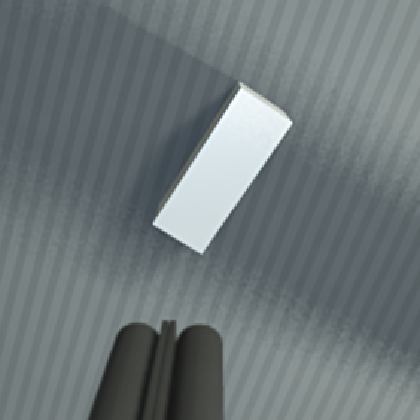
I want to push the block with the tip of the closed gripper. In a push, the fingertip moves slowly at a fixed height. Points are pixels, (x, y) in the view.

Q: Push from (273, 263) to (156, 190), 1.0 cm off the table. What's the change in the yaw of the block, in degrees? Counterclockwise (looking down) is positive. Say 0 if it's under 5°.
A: -49
